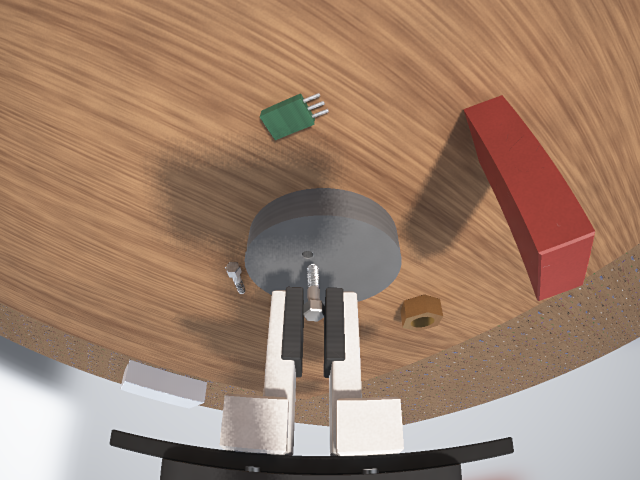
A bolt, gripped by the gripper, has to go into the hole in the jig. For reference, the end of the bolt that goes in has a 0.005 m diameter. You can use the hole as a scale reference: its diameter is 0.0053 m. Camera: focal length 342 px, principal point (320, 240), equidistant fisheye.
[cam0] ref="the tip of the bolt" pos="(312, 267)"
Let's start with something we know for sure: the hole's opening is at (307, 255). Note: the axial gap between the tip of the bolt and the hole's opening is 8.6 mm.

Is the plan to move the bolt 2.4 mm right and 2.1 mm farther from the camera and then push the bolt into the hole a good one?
Not yet. That move goes the wrong way. Tilt the bolt's tail end 2° left and 9° farther from the camera, pivoting on its tip. Move the bolt 2.4 mm left and 2.1 mm farther from the camera. Then guide it straight in.
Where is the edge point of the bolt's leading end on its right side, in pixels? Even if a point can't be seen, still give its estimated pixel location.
(318, 267)
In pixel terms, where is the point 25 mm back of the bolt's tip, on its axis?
(314, 314)
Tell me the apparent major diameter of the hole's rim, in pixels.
12 px
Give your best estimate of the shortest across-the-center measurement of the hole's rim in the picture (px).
7 px
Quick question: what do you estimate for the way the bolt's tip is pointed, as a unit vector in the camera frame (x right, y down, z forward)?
[-0.04, -0.66, 0.75]
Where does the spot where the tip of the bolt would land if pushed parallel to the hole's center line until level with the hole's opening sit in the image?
(313, 252)
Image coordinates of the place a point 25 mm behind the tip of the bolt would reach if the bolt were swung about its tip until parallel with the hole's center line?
(311, 319)
